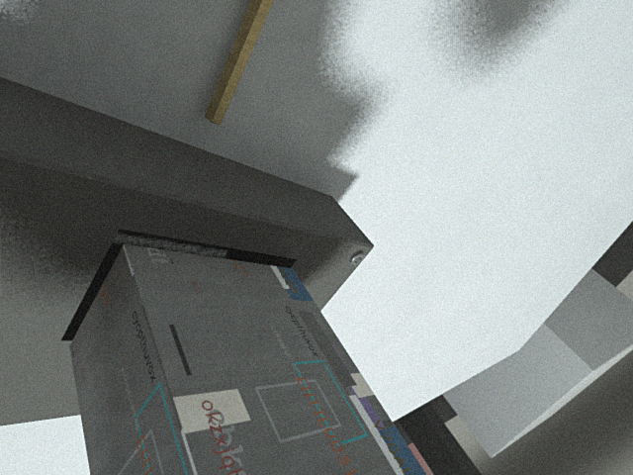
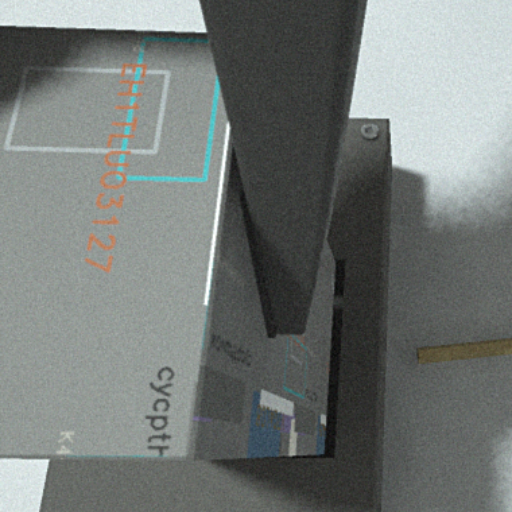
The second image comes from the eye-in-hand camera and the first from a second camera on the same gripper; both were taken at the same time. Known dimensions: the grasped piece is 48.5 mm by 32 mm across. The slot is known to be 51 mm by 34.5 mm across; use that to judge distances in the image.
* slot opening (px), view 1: (192,295)
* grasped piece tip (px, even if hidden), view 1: (193,302)
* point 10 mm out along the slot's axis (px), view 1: (204,325)
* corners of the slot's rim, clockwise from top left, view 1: (119,228), (297,259), (238,337), (60,341)
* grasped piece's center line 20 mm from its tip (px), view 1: (219,365)
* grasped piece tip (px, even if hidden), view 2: (266,353)
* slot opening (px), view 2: (272,352)
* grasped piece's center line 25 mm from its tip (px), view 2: (237,333)
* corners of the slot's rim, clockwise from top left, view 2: (215,256), (345,259), (334,458), (190,456)
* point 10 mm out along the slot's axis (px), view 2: (262,345)
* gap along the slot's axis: 1.3 mm
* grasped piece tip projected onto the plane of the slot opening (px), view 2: (267,353)
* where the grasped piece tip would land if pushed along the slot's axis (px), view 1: (191,298)
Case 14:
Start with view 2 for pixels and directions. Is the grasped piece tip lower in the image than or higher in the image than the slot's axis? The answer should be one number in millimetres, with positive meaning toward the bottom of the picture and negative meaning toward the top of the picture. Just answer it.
+0.3
